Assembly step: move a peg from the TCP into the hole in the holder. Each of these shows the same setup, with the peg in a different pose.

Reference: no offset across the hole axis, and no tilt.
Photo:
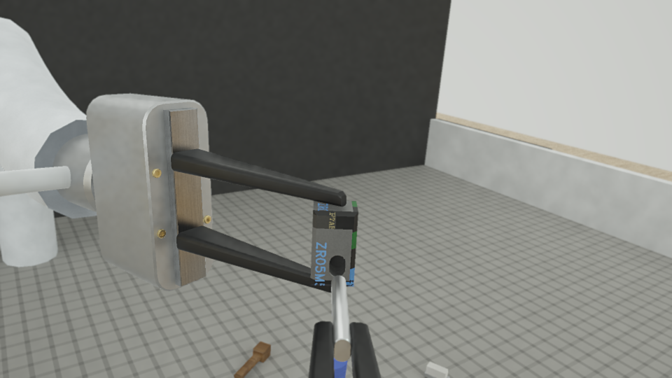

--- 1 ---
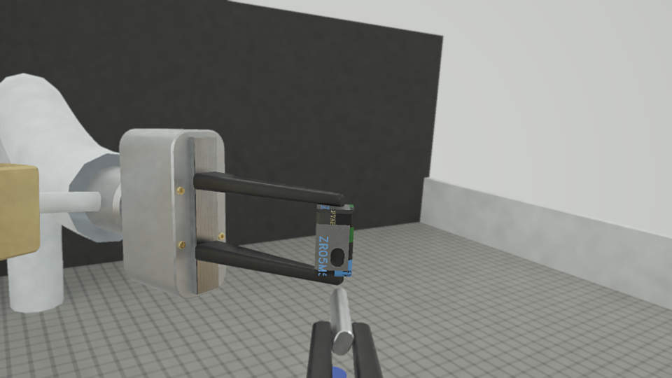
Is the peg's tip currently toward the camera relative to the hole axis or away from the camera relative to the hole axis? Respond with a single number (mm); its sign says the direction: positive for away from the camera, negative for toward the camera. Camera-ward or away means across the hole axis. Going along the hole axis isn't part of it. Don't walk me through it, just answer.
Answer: 0.2

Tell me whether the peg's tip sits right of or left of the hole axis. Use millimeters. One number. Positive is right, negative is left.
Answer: -1.5

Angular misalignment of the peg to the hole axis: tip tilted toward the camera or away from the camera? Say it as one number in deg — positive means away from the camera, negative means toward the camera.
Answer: 2

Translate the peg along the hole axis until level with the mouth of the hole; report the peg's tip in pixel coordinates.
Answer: (334, 258)

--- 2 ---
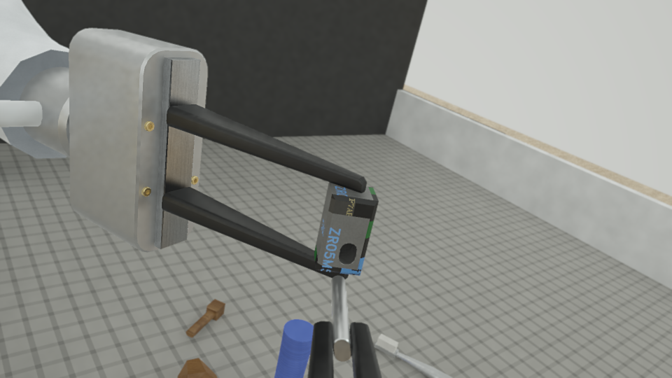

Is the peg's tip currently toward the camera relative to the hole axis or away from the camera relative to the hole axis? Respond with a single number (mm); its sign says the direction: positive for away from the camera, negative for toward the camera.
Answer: 7.2

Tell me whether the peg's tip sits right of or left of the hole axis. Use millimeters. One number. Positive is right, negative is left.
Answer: -5.9

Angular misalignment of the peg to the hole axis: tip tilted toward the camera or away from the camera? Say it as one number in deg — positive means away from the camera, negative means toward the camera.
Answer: 6

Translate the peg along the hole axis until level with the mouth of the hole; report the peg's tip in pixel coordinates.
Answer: (336, 272)

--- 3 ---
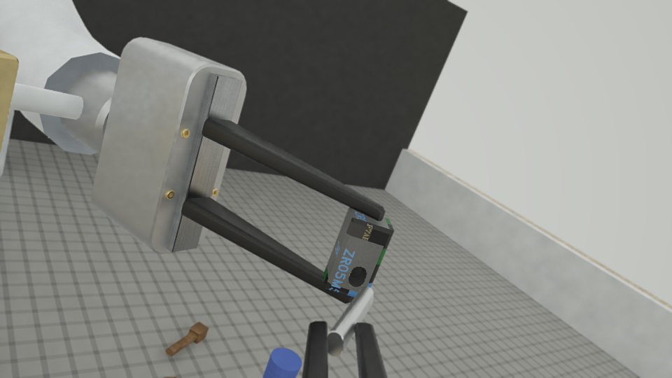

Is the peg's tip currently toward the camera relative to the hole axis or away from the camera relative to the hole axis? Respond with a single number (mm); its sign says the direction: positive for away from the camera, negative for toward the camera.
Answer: -0.1

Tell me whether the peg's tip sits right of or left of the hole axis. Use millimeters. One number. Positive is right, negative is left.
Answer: 1.9

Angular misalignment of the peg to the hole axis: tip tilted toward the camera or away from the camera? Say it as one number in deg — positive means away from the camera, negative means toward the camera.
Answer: 12

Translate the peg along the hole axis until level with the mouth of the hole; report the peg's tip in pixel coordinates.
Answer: (361, 276)
